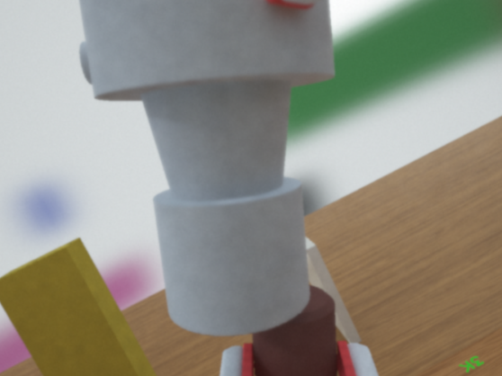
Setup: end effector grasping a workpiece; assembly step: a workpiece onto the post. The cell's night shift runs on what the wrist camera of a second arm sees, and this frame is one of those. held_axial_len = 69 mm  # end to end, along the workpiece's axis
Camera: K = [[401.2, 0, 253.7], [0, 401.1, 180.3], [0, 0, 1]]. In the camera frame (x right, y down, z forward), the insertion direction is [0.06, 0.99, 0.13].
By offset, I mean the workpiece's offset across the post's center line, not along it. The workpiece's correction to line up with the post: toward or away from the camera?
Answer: Away

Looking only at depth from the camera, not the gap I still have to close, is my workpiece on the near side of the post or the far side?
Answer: It's on the near side.

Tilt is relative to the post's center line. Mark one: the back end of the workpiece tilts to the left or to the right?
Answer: left

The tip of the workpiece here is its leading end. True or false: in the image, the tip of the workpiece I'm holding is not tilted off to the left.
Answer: True

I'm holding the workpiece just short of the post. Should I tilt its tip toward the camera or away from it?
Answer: Toward the camera.

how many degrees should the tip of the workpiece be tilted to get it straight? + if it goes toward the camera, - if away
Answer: +2°
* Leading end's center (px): (239, 298)
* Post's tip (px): (291, 297)
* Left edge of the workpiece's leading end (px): (170, 304)
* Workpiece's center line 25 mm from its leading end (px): (226, 175)
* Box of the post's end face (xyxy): [256, 283, 328, 313]
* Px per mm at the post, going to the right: 4.6
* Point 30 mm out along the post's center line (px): (285, 160)
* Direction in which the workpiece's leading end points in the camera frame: [0.09, 0.98, 0.16]
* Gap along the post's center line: 3.4 mm
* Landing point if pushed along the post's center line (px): (240, 314)
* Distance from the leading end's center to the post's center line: 13.0 mm
